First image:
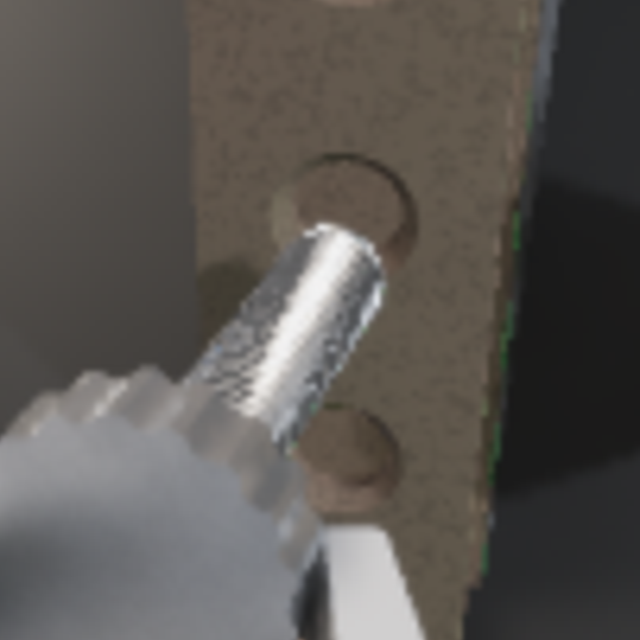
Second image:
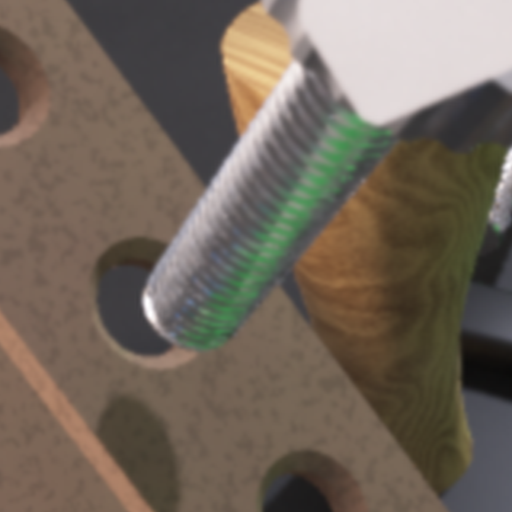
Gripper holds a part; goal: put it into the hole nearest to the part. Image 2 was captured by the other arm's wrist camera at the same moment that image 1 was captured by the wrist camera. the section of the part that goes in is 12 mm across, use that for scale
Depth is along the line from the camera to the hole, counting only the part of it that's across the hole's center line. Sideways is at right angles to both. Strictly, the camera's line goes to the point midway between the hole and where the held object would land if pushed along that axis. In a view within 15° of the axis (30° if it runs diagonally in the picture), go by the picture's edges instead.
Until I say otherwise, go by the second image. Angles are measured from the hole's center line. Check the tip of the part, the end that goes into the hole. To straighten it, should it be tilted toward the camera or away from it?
Toward the camera
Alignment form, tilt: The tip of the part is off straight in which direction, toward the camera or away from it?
The tip is off straight by 6° away from the camera.
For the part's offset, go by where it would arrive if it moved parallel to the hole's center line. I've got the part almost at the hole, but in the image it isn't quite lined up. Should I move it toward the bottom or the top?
top
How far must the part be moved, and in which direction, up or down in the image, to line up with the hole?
3.0 mm up
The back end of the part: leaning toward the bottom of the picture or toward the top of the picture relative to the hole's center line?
up
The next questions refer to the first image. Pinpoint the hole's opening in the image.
(343, 222)
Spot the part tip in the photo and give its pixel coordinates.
(332, 277)
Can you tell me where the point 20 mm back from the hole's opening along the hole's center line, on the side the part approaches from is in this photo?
(312, 322)
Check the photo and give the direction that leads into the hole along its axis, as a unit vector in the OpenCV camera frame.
[0.23, -0.68, 0.69]
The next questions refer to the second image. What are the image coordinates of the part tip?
(192, 306)
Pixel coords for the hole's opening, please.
(151, 302)
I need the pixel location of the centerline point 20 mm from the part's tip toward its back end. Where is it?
(251, 226)
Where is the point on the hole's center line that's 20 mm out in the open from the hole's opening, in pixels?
(237, 243)
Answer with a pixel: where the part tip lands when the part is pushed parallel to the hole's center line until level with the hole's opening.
(165, 323)
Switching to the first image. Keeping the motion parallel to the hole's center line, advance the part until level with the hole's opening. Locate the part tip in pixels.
(341, 246)
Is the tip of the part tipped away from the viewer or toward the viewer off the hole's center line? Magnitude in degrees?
9° away
